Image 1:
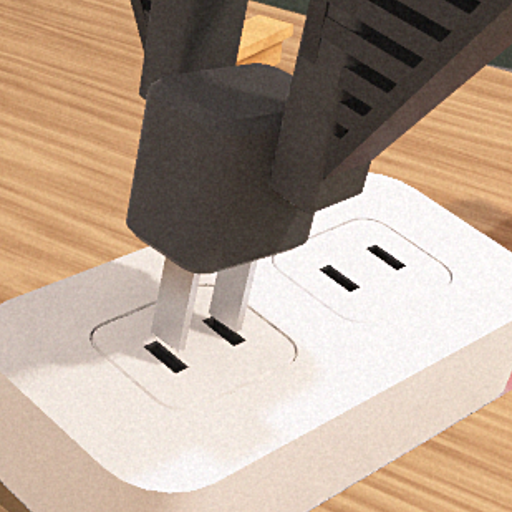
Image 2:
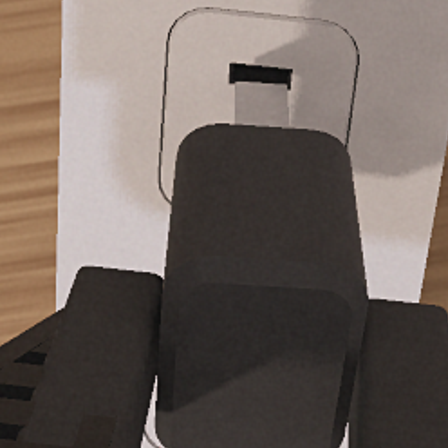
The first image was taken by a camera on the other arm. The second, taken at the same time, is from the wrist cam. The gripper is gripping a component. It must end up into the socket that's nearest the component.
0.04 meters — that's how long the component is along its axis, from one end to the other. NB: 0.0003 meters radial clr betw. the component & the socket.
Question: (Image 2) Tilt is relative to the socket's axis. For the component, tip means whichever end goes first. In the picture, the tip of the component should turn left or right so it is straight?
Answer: right

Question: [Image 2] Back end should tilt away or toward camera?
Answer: toward

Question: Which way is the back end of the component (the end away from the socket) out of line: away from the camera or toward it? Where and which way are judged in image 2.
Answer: Away from the camera

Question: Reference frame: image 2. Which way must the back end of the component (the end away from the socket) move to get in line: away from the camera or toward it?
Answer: Toward it
